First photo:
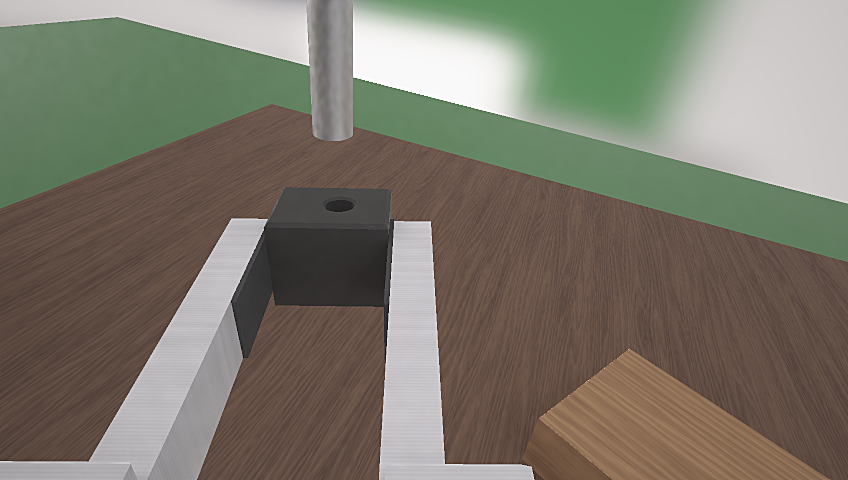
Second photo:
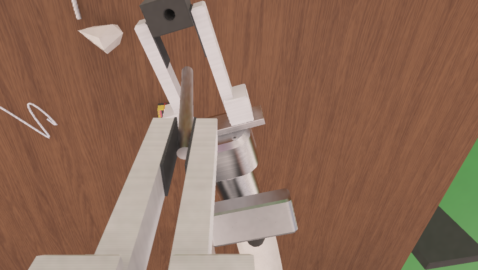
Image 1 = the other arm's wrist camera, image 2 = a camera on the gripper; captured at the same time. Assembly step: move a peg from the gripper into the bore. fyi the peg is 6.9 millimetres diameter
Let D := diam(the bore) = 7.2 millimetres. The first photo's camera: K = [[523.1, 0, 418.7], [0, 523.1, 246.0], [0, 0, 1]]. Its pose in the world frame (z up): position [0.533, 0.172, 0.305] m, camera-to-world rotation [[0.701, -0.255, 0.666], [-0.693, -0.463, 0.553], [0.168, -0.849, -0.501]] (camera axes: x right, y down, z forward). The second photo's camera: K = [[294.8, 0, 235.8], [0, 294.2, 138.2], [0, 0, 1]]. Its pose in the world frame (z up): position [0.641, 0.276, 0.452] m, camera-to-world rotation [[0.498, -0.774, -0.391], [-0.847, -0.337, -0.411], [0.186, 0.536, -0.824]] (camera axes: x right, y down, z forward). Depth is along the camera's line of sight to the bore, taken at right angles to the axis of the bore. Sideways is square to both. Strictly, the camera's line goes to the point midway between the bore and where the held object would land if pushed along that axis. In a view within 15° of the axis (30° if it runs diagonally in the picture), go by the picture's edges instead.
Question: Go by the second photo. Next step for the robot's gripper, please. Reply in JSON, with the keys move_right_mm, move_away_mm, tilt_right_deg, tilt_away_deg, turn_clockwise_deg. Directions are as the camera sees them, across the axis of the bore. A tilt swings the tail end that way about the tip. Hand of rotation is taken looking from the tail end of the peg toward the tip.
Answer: {"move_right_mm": -21.3, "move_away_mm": -19.6, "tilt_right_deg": -5, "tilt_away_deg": -2, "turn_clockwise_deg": 0}
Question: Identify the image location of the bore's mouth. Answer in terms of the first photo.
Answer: (339, 204)
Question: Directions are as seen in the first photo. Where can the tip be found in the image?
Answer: (333, 132)
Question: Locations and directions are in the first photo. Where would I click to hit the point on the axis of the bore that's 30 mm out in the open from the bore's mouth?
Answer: (332, 79)
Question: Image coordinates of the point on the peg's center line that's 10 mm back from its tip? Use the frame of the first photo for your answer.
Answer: (331, 74)
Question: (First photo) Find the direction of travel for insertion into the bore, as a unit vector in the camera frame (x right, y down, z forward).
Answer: [-0.03, 0.86, 0.52]
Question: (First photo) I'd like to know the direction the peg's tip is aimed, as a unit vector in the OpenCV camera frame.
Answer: [-0.07, 0.81, 0.58]
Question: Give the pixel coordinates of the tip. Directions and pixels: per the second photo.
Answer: (187, 71)
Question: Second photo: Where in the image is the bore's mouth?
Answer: (169, 15)
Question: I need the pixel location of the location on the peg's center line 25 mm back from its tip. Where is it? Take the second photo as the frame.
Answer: (186, 91)
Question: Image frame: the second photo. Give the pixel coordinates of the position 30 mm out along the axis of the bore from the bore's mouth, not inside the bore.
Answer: (162, 28)
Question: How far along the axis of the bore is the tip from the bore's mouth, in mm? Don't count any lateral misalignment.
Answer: 28.0 mm
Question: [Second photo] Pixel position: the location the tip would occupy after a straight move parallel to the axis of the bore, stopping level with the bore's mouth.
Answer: (190, 55)
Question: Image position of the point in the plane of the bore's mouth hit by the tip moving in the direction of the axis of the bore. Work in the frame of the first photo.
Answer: (341, 268)
